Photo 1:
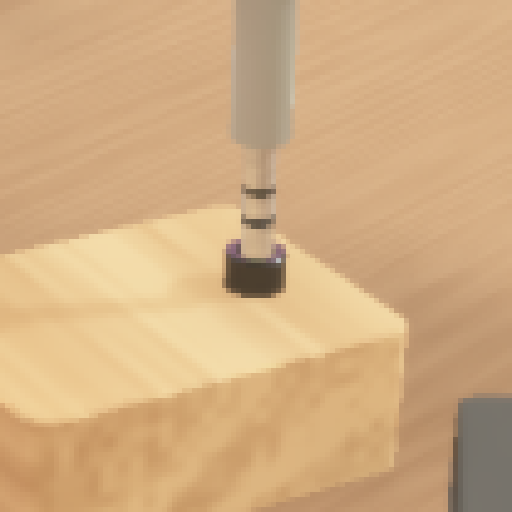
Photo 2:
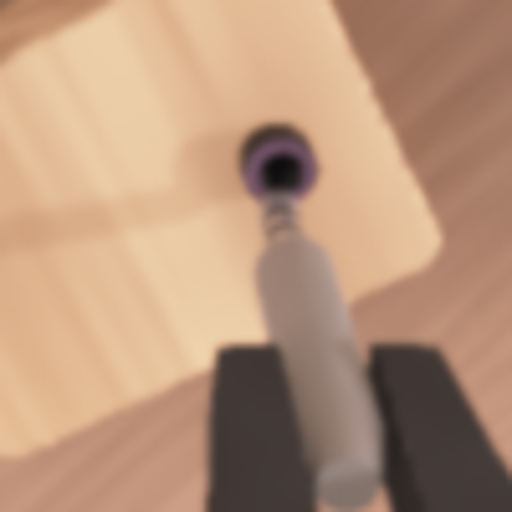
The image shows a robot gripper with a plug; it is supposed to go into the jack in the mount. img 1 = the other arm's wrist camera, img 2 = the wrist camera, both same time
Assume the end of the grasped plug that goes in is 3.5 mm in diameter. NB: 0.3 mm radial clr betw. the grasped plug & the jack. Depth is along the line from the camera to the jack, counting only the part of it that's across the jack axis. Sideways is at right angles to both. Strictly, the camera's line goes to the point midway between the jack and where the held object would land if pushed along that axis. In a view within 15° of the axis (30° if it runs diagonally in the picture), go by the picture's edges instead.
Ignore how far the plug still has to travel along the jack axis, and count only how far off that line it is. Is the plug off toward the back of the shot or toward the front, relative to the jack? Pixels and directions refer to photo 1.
Toward the front

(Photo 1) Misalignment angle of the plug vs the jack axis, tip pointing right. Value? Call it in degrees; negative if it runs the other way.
1.2

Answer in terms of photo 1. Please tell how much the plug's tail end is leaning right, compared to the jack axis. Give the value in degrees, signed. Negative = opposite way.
-1.2
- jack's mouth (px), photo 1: (256,249)
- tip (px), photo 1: (256,256)
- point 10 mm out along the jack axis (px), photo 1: (261,162)
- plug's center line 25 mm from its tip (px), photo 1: (265,36)
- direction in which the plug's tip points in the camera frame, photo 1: [0.01, 0.86, 0.51]
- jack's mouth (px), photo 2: (281,174)
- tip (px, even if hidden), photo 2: (276,207)
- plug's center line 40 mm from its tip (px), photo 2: (332,426)
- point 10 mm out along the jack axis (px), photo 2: (296,214)
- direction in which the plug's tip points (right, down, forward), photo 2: [0.05, -0.45, 0.89]
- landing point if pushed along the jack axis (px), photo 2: (276,205)
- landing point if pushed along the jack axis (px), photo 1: (256,260)

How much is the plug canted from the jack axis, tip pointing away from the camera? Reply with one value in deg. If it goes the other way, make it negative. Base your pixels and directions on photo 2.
-1.3
